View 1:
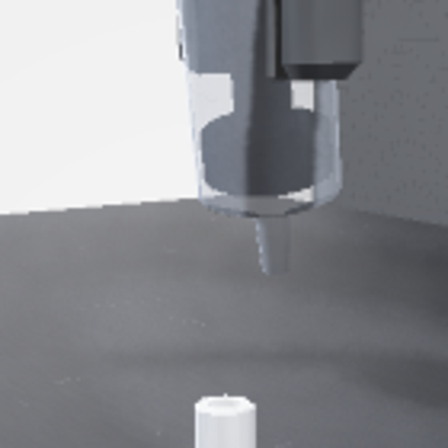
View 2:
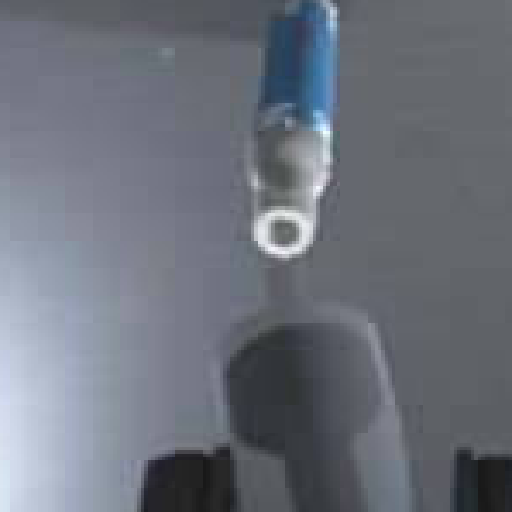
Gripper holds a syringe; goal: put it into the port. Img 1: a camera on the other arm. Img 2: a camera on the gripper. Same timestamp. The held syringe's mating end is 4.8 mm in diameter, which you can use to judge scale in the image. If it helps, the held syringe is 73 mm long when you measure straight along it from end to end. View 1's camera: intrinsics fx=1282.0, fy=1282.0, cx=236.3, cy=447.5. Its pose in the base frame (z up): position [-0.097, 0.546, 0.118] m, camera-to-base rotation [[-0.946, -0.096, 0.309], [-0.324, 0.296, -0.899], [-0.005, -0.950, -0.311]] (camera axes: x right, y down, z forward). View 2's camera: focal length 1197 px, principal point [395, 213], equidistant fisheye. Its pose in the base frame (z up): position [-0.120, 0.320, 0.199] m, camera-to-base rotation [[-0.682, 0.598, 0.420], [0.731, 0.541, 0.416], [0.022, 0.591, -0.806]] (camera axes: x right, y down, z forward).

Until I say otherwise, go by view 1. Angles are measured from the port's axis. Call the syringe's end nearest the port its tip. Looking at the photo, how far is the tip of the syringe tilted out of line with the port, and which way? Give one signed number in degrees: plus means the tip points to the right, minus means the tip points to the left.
4.7°

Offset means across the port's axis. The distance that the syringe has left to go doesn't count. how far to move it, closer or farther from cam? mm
closer, 3 mm

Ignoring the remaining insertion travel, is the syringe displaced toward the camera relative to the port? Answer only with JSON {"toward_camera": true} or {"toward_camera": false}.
{"toward_camera": false}

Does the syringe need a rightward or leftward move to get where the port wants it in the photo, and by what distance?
Leftward, 7 mm

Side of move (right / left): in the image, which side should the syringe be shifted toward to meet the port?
Left

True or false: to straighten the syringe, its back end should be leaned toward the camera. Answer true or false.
false

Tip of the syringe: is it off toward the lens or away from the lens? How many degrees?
Away from the lens, 15.4°
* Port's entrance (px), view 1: [224, 403]
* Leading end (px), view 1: [276, 269]
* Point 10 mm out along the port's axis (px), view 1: [224, 335]
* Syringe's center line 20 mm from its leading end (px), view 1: [265, 132]
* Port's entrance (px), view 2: [282, 233]
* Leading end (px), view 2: [277, 275]
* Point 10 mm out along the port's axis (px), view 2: [278, 278]
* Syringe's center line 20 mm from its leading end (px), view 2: [306, 408]
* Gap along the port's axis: 19 mm
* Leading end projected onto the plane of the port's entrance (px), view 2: [285, 187]
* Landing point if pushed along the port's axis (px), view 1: [275, 398]

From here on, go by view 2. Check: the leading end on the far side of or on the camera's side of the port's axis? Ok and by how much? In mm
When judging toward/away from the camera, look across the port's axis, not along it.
8 mm to the camera's side

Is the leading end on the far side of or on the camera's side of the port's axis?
Camera's side

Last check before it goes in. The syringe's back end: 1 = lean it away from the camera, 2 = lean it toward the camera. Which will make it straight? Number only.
2
